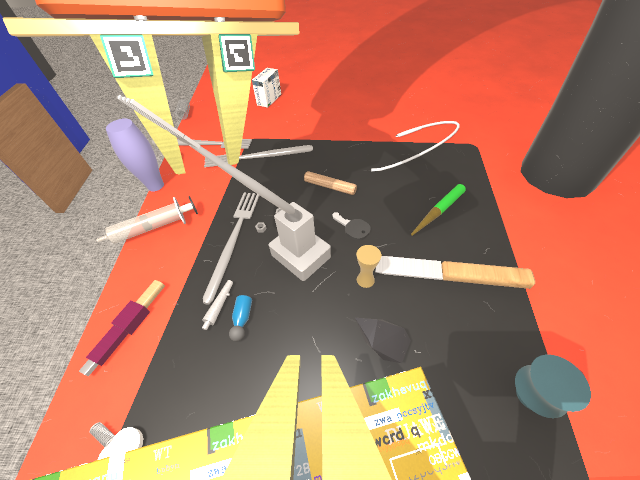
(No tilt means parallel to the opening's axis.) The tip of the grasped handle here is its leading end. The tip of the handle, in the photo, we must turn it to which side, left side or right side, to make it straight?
left

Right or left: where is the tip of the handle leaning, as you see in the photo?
right

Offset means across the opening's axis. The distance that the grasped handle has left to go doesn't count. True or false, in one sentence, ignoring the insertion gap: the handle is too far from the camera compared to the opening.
True, it is too far from the camera.

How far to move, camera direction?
1.9 mm toward the camera.

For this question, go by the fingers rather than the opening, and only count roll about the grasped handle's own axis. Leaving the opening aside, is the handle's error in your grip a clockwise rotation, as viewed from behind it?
No

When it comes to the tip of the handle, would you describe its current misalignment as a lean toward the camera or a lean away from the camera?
Away

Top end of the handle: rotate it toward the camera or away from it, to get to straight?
Away

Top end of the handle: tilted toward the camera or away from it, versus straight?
Toward
